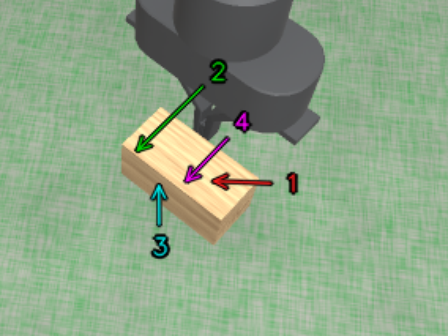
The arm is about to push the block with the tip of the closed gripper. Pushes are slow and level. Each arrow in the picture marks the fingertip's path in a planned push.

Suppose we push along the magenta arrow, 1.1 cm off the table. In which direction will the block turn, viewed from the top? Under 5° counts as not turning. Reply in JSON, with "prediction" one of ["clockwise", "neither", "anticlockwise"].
{"prediction": "neither"}
